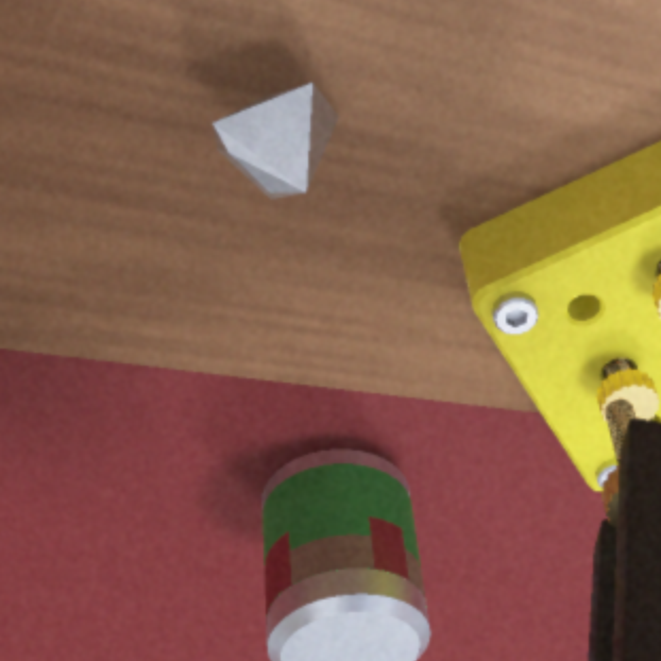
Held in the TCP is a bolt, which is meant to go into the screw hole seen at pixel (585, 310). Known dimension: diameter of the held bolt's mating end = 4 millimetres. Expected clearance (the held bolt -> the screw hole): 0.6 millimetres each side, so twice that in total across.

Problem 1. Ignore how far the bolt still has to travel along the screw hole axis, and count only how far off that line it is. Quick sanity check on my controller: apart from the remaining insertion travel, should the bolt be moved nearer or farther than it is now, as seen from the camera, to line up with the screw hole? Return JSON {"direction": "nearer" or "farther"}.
{"direction": "farther"}
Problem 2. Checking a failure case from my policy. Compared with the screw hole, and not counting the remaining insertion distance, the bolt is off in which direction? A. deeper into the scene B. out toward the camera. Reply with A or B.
B
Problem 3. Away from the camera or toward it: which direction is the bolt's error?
Toward the camera.
